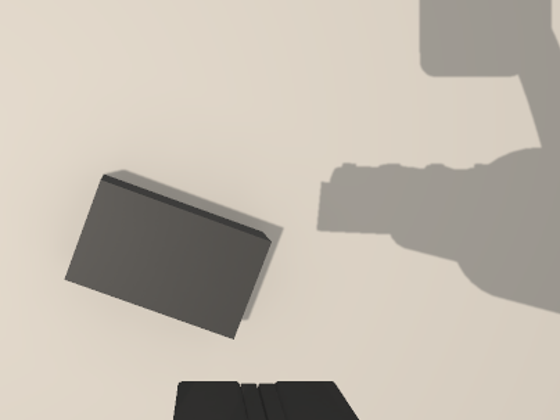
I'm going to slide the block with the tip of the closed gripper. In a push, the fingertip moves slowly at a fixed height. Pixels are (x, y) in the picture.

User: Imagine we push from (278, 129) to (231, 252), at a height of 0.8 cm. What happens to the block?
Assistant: It slides, and turns clockwise by about 30° (seen from above).
